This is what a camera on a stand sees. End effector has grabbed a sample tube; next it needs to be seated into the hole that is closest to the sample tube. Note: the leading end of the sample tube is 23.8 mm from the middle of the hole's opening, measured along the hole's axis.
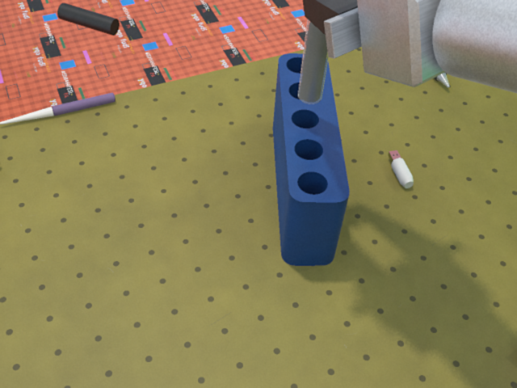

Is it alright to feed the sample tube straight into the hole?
Yes. It's lined up and straight, so slide it straight in.

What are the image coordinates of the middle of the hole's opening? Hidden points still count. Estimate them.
[305, 118]

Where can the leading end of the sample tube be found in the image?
[309, 97]

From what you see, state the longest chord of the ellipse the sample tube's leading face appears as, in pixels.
21 px

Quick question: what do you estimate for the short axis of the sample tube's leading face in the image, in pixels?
14 px

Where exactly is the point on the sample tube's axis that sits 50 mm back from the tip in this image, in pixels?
[317, 42]

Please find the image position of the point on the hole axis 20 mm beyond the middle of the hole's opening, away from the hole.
[307, 99]

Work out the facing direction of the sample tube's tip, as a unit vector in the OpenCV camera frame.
[-0.04, 0.65, 0.76]

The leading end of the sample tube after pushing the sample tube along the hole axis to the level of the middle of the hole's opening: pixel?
[306, 120]

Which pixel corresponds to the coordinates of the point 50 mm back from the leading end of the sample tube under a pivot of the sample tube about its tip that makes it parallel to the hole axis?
[317, 42]
